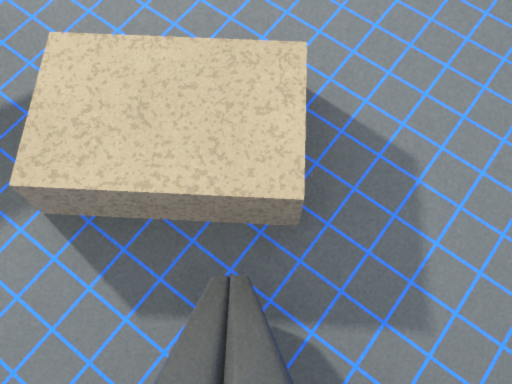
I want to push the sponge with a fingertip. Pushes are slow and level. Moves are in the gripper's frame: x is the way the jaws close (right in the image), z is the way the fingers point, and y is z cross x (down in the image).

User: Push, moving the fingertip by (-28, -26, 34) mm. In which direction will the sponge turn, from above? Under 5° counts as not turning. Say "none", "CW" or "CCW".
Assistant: CW
